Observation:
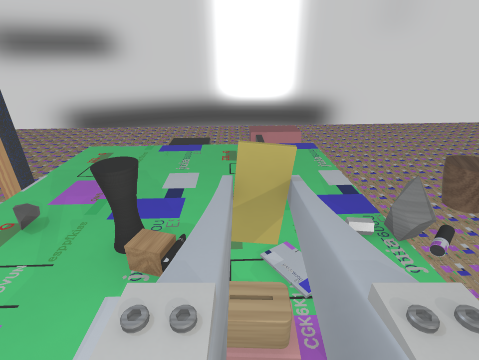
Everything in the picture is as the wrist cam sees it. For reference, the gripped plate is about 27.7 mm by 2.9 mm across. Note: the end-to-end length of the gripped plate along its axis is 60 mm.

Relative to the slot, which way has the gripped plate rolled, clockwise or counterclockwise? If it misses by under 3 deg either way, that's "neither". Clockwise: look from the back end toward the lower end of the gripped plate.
neither

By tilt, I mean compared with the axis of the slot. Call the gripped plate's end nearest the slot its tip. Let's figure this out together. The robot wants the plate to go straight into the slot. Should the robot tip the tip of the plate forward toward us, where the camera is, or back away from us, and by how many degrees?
Forward toward us, 2 degrees.

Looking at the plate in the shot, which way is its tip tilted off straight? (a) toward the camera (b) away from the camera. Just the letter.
b

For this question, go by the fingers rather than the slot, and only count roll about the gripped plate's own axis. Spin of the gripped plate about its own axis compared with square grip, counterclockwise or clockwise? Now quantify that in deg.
0 deg

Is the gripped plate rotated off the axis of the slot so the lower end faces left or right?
Left

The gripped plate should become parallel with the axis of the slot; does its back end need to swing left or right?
Left
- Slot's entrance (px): (251, 297)
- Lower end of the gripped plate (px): (253, 241)
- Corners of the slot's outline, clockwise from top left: (229, 295), (272, 295), (273, 300), (229, 299)
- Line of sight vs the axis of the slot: 41 deg
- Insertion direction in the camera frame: [0.01, 0.91, 0.43]
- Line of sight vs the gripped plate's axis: 50 deg
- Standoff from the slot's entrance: 45.4 mm
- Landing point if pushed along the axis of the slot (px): (252, 297)
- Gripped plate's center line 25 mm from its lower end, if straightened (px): (254, 203)
